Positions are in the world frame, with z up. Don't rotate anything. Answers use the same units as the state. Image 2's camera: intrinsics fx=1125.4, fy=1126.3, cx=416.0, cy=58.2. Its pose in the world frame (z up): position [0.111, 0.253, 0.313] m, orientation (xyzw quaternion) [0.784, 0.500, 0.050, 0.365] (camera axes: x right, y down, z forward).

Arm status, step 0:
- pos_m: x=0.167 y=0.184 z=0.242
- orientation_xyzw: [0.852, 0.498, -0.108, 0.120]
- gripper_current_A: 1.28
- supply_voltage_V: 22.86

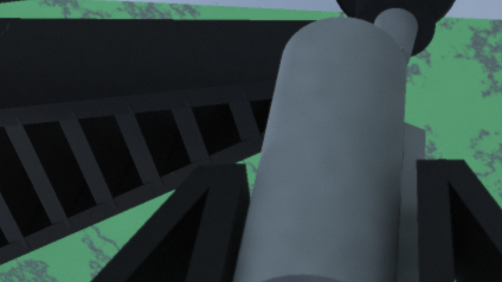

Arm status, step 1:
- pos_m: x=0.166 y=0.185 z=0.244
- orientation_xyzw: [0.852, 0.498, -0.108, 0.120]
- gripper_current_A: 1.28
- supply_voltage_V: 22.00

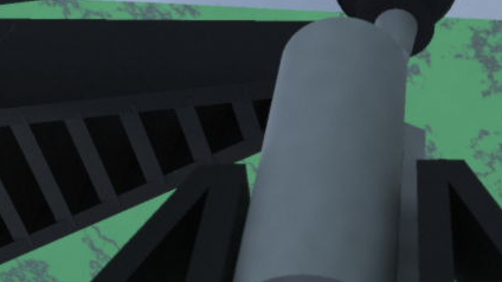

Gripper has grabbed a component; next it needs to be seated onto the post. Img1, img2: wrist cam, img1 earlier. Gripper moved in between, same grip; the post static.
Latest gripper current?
1.28 A
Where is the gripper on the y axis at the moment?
0.185 m
